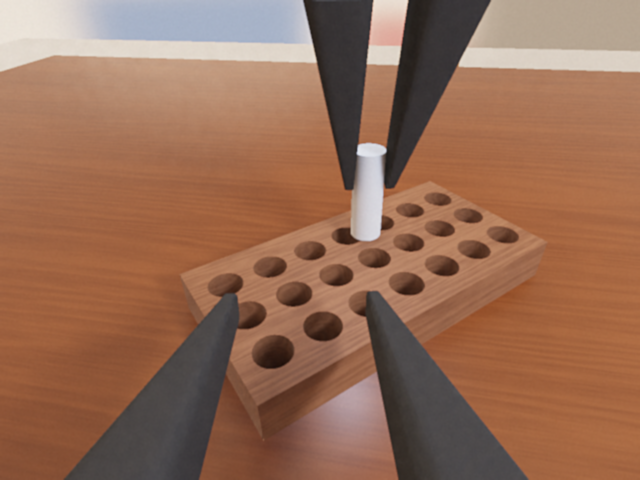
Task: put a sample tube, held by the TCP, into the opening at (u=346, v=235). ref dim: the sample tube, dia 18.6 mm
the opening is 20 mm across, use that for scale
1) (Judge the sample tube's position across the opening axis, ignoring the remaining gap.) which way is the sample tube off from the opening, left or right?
right
